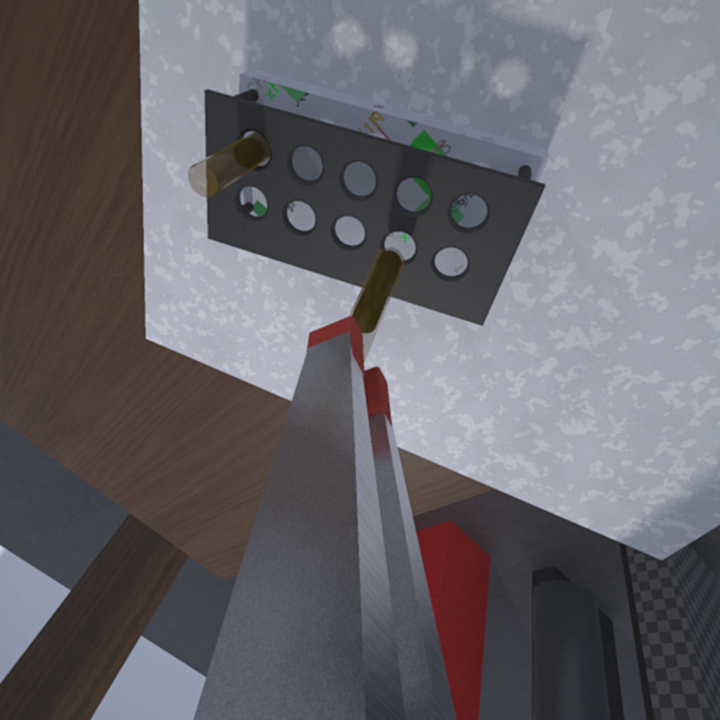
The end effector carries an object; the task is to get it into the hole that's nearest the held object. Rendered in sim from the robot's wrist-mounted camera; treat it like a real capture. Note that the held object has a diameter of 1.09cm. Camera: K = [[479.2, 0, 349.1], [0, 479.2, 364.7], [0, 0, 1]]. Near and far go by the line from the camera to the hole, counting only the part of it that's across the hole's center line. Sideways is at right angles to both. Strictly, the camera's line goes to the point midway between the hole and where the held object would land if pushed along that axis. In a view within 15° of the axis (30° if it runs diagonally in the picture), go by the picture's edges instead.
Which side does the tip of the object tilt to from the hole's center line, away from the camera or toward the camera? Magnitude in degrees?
toward, 8°

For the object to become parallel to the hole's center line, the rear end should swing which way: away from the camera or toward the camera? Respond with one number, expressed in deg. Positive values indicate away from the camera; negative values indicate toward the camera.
-8

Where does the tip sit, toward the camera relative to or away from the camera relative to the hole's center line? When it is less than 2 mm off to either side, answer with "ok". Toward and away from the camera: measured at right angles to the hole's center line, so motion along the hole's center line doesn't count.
ok

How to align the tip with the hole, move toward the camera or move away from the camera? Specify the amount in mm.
away, 0.1 mm
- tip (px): (391, 258)
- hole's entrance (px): (398, 248)
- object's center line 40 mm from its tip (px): (362, 324)
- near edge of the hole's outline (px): (405, 234)
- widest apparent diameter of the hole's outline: 32 px
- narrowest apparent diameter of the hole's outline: 30 px
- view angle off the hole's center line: 27°
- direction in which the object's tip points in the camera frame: [0.30, -0.70, 0.65]
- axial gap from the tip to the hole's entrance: 10.4 mm
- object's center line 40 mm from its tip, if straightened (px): (364, 311)
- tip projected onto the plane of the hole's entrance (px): (396, 247)
